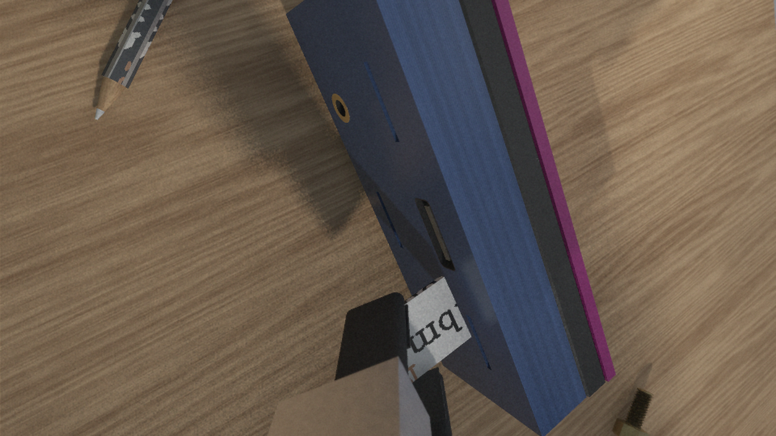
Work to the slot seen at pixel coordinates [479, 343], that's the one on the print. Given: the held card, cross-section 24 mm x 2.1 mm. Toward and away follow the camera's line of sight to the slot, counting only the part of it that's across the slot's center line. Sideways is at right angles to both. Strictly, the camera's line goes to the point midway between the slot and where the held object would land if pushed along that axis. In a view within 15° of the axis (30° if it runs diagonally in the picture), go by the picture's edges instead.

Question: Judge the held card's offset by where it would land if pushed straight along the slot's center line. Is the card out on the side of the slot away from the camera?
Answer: No

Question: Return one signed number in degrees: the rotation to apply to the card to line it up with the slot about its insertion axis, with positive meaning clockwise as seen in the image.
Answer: 5

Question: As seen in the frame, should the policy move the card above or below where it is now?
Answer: Below

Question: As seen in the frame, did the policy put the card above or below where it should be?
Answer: Above
